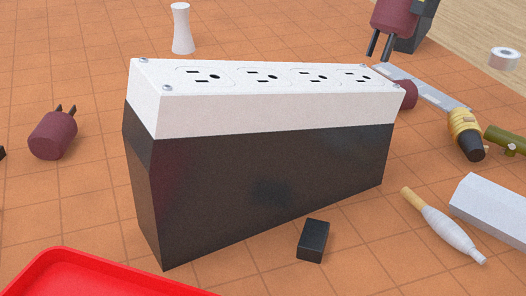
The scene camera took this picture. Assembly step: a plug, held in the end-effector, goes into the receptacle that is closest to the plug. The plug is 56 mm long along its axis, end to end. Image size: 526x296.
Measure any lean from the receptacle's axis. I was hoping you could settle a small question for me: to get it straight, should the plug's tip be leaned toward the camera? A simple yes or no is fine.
No

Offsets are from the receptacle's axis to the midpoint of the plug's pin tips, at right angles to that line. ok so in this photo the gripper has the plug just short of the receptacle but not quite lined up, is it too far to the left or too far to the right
too far to the right

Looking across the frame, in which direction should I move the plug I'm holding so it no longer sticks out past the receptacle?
To the left.
